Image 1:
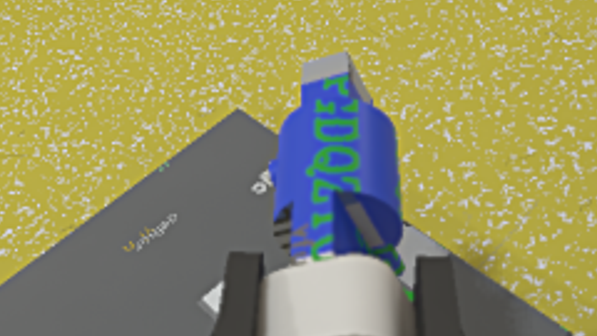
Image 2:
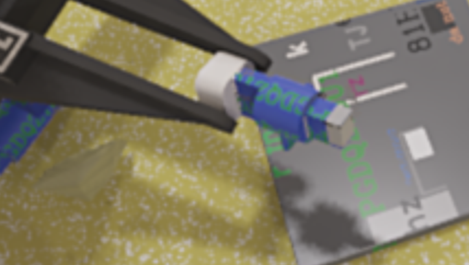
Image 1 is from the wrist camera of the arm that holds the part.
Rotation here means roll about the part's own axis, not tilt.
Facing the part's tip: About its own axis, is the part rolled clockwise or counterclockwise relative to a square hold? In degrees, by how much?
clockwise, 21°
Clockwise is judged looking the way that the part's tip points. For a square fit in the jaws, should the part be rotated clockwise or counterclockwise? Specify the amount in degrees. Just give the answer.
clockwise, 21°
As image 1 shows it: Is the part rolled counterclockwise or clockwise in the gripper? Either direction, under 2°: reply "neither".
counterclockwise
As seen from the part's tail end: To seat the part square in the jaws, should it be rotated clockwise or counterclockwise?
clockwise
